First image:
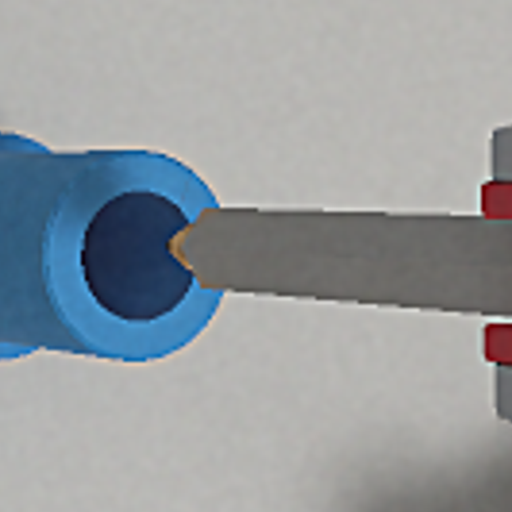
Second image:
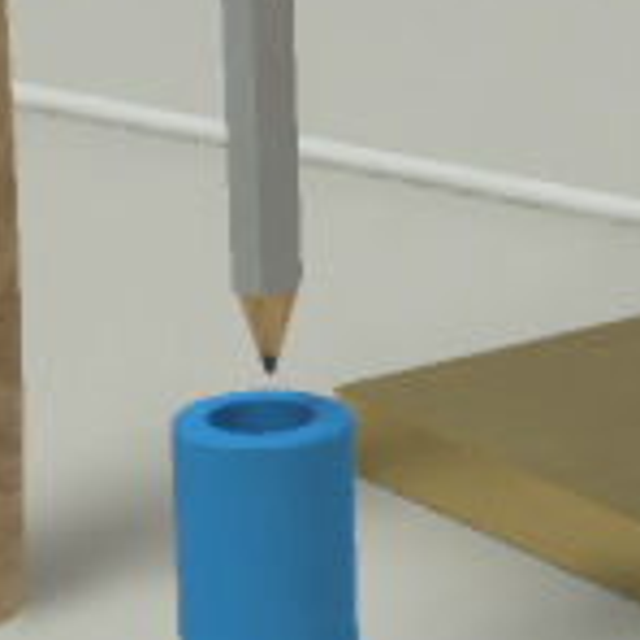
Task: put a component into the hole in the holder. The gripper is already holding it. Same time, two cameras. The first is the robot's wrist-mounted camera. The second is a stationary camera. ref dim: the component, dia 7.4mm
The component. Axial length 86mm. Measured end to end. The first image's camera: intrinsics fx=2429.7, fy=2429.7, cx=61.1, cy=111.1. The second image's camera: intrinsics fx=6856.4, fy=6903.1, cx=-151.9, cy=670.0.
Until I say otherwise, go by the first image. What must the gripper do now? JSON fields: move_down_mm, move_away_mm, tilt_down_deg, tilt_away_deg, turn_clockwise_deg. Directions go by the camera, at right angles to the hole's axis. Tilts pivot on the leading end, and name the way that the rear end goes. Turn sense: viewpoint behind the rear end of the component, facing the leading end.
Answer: {"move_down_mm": 1.0, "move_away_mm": -0.3, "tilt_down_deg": 0, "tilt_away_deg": 0, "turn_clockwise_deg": 0}
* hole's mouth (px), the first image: (140, 256)
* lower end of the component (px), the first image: (169, 245)
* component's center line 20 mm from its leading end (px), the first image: (295, 252)
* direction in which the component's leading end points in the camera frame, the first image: [-0.43, 0.02, 0.90]
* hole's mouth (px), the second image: (261, 416)
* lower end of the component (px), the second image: (269, 373)
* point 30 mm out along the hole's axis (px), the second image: (251, 118)
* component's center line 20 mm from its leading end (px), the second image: (263, 174)
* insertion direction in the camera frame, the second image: [0.05, 0.94, 0.34]
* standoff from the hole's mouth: 5 mm
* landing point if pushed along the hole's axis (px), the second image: (271, 417)
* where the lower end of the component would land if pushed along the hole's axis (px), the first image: (144, 243)
